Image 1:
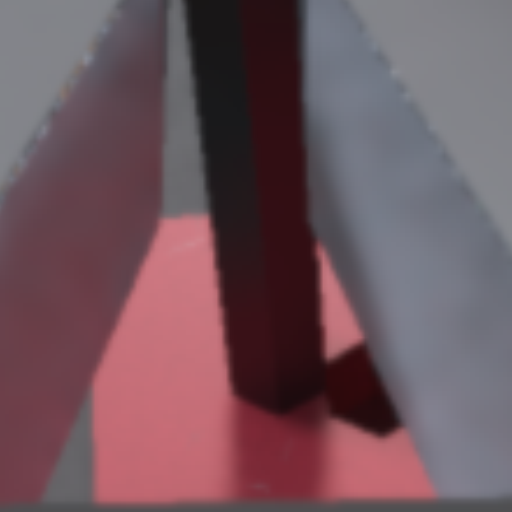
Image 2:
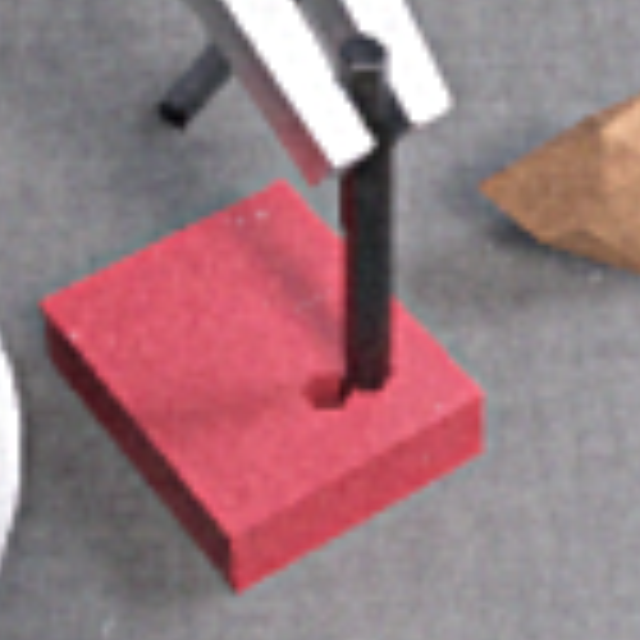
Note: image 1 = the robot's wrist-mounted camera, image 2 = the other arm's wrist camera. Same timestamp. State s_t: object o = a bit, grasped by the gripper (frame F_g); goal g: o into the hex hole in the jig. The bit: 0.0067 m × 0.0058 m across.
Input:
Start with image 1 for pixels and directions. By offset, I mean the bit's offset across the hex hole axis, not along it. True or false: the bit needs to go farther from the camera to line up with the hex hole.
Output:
False
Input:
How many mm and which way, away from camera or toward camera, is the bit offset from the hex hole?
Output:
1.3 mm away from the camera.
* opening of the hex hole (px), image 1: (378, 385)
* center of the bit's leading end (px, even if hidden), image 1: (278, 371)
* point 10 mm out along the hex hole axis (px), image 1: (375, 304)
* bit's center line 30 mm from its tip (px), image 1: (253, 102)
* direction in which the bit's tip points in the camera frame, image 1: [0.03, 0.57, 0.82]
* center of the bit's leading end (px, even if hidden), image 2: (368, 377)
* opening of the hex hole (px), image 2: (327, 391)
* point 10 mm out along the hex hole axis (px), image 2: (325, 344)
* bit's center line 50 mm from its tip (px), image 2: (365, 118)
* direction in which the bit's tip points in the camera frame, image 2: [0.00, 0.65, 0.76]
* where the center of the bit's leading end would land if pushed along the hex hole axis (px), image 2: (368, 378)
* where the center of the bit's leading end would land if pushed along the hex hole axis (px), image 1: (278, 372)
